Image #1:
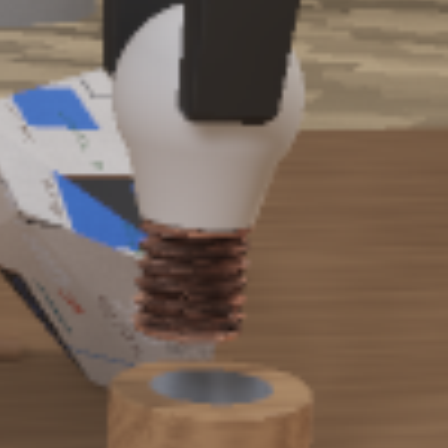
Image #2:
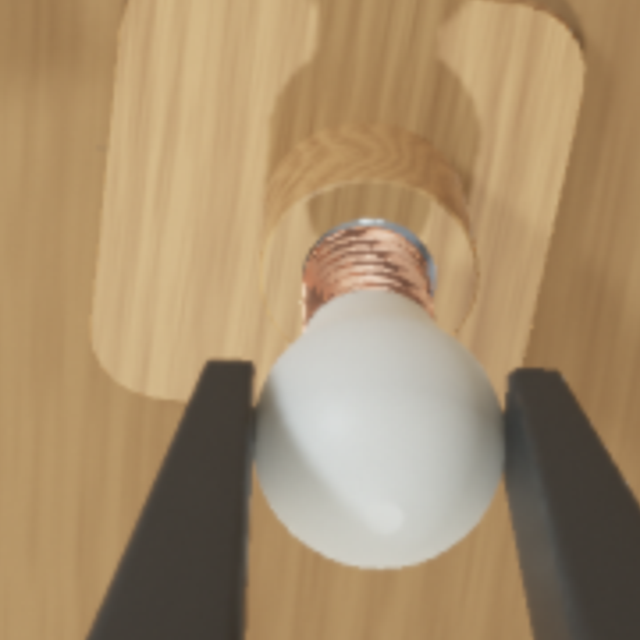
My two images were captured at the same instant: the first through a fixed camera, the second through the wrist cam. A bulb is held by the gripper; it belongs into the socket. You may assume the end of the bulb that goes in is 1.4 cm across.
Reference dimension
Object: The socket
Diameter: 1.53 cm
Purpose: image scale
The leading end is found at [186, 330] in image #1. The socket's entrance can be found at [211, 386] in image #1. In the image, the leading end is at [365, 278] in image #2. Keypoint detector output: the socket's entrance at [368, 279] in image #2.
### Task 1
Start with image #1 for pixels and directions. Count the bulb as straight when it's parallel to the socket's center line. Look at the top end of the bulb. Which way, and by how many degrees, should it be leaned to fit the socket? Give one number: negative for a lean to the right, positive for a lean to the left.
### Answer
+2°

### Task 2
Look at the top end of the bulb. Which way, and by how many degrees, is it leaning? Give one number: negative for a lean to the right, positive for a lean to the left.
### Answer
-2°

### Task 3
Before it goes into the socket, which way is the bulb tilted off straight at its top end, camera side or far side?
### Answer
Far side

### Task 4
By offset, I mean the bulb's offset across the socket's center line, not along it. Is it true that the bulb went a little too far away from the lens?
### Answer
No

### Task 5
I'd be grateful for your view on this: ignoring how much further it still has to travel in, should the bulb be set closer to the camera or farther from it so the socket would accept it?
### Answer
farther
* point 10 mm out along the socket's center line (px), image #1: [216, 307]
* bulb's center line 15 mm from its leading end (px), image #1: [197, 209]
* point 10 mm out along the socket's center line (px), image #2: [371, 322]
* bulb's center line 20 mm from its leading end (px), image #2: [373, 382]
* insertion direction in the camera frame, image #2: [0.04, -0.39, 0.92]
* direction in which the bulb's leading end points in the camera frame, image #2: [0.03, -0.43, 0.90]
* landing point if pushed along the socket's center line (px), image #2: [363, 247]
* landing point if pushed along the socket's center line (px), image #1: [183, 390]

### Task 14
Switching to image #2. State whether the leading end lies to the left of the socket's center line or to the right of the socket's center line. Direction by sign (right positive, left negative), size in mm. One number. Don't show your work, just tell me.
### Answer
-0.4
